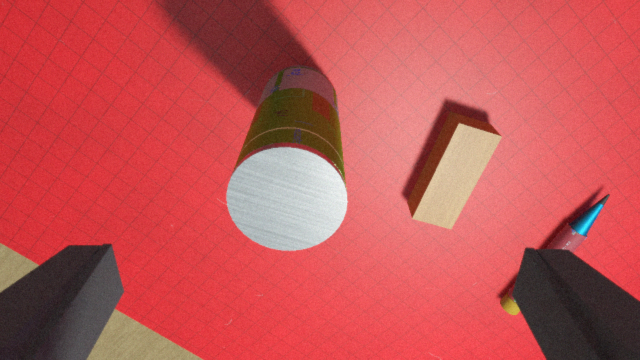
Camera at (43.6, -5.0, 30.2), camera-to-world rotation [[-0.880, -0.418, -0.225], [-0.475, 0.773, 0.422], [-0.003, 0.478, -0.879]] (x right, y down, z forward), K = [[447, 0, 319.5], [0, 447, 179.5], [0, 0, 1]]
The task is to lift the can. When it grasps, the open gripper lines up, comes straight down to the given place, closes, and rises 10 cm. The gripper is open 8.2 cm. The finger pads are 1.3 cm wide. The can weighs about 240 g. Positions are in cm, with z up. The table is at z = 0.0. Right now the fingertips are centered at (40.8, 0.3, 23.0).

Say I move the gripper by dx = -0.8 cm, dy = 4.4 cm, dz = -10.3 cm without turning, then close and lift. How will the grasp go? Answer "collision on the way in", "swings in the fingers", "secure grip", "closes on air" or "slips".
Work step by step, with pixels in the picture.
Open fingertips: (198, 192) and (379, 194)
Their height above the table: 12.7 cm
Way in: clear.
The fingers overlap it by 0.7 cm from their tips.
Width at the pads: 5.2 cm
Once gripped, the pads press on it head-on.
Weight: about 240 g
Center of mass: (294, 141), 0.1 cm horizontally from the middle of where it's gripped
The pads can hold that.
Answer: secure grip

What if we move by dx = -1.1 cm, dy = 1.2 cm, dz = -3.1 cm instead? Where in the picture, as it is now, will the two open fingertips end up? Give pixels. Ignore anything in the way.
(189, 239) and (478, 241)

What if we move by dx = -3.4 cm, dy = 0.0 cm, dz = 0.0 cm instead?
(269, 325) and (637, 328)

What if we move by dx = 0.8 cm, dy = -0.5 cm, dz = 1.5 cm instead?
(43, 287) and (530, 292)

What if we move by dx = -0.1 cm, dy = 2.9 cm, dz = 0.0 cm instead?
(86, 355) and (437, 358)

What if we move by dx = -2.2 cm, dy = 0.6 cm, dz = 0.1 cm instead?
(206, 324) and (577, 327)
